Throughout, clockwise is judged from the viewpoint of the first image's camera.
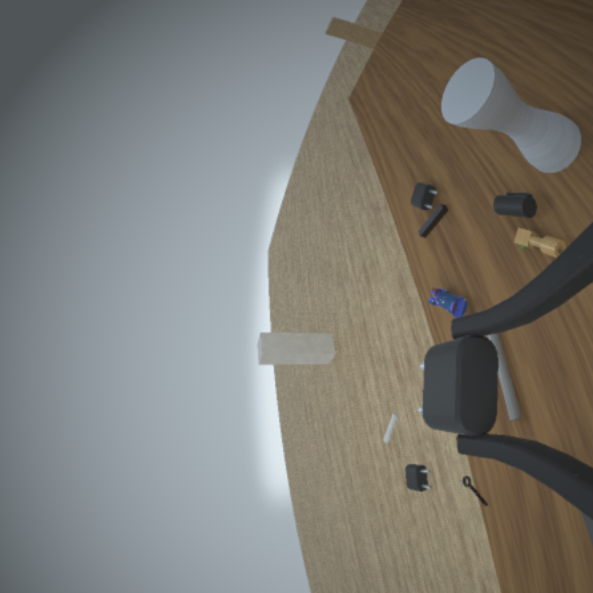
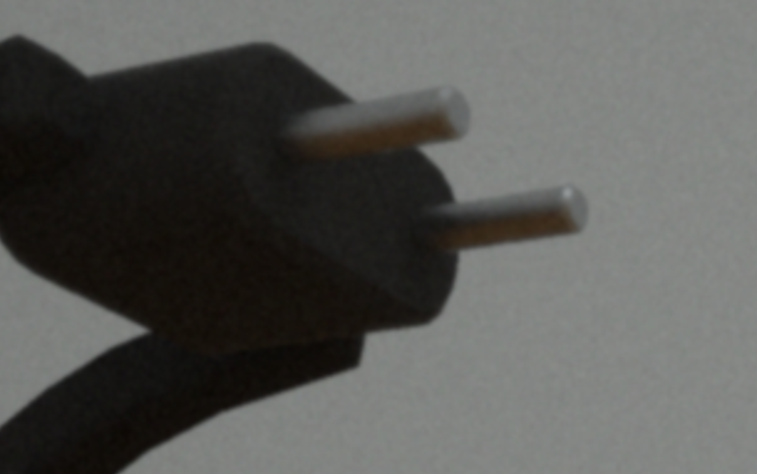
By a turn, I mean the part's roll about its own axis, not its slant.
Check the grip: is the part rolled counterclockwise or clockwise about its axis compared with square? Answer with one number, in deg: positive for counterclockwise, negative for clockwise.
-5
